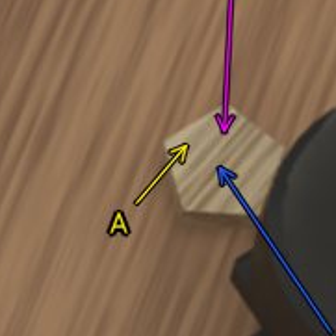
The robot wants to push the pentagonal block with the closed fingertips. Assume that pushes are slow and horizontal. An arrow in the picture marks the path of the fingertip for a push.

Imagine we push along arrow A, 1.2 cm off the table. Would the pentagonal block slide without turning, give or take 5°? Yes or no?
No
